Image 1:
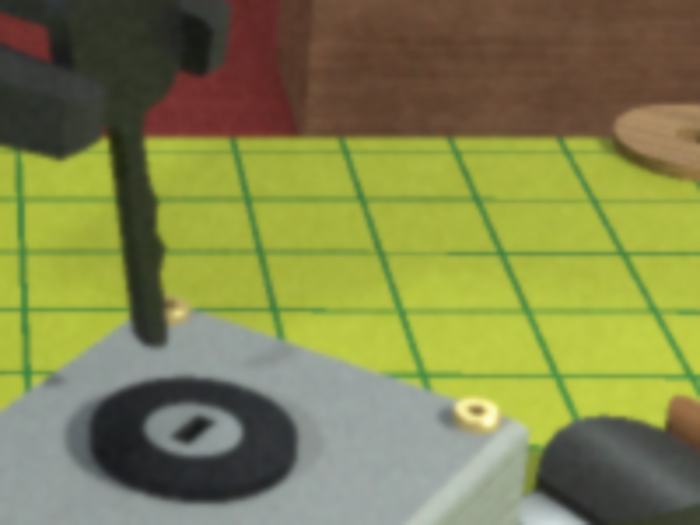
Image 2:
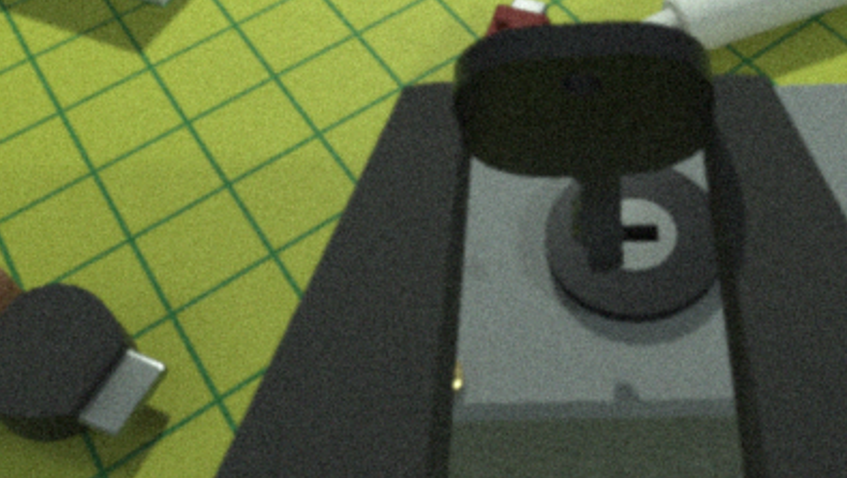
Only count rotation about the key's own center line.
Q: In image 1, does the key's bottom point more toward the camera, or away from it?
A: away

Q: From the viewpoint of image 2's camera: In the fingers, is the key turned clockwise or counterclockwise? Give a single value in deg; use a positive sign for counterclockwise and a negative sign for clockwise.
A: 0

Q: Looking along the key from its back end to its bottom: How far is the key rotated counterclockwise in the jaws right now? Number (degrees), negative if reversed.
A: 0

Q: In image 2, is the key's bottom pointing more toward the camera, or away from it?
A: away
